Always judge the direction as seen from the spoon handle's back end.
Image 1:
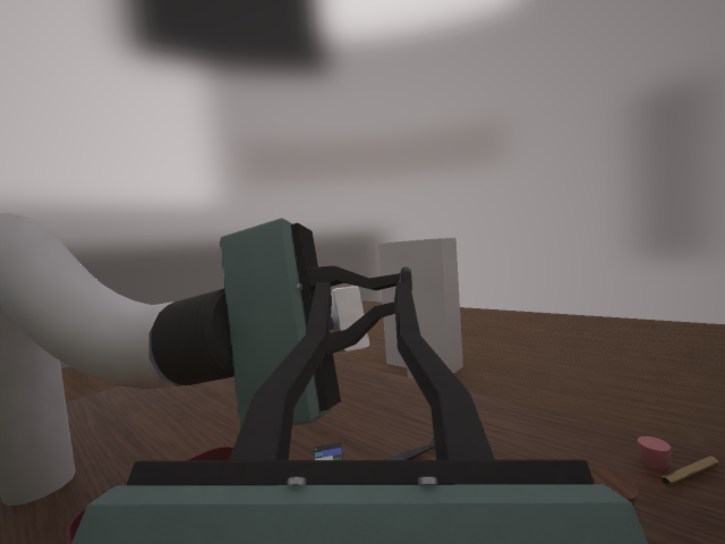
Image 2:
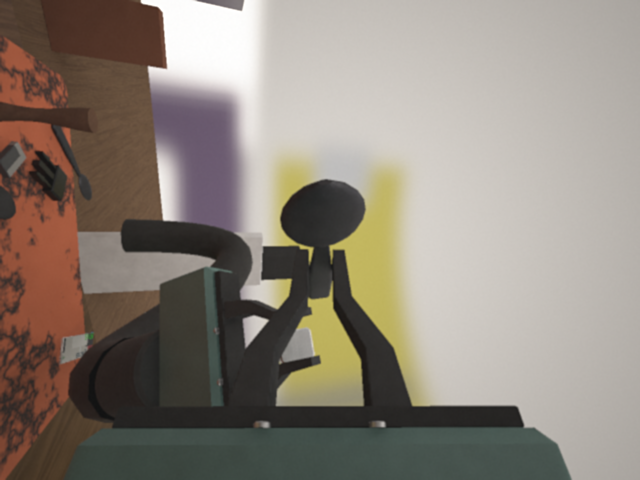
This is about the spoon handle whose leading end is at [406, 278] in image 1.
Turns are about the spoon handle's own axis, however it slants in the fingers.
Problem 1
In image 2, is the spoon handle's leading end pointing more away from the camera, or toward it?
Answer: away
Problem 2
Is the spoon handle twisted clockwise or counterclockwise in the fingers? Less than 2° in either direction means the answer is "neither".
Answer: counterclockwise
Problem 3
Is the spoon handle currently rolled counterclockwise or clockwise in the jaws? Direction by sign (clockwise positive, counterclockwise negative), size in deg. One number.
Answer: -8
